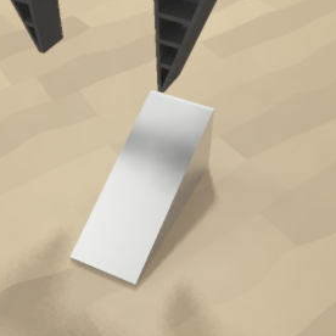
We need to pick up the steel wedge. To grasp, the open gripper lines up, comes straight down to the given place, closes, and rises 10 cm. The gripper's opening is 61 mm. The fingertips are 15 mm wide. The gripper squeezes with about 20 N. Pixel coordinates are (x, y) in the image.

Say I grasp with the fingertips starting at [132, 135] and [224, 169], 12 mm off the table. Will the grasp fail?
No.
